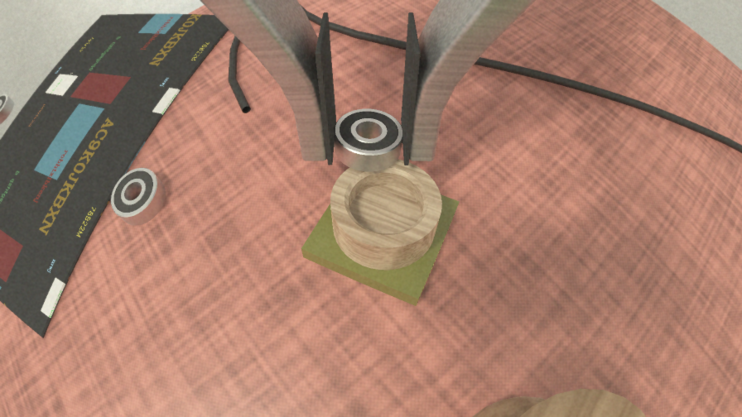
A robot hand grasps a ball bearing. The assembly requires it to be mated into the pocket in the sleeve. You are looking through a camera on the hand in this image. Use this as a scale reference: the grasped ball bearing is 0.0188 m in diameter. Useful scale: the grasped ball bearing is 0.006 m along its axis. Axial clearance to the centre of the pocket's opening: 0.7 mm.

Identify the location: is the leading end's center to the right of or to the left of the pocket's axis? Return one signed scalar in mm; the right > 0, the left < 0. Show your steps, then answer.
Leading end at (367, 147), pocket at (386, 199)
Gap along the axis ≈ 0.7 mm
Pushed straight in, it lands at (367, 148)
Its miss has a component of 21.4 px to the left
Scale that way ≈ 3.73 px/mm
Offset = 21.4 / 3.73 = 5.7 mm
=> -5.7
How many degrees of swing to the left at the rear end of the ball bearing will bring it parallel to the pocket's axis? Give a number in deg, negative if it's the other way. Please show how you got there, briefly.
Leading end at (367, 147)
10 mm back along its center line: (369, 120)
If it were straight, that would be at (368, 120)
The difference has a component of 1.7 px to the right
At about 3.8 px/mm, that's 1.7 / 3.8 = 0.4 mm
Its rear end leans asin(0.4 / 10) = 2° that way, so its leading end points to the left
=> 2
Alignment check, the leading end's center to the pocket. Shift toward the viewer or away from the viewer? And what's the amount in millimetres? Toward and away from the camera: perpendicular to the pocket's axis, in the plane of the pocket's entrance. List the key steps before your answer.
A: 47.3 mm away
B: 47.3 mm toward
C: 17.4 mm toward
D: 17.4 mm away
Leading end at (367, 147), pocket at (386, 199)
Gap along the axis ≈ 0.7 mm
Pushed straight in, it lands at (367, 148)
Its miss has a component of 49.3 px away from the viewer
Scale that way ≈ 2.83 px/mm
Offset = 49.3 / 2.83 = 17.4 mm
=> C
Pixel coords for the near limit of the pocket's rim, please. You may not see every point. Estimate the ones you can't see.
(385, 231)
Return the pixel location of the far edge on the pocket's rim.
(387, 170)
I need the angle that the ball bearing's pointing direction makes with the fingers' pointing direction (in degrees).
4 degrees
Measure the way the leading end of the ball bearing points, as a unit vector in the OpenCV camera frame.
[-0.07, 0.60, 0.80]
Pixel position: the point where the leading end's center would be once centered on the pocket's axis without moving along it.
(386, 197)
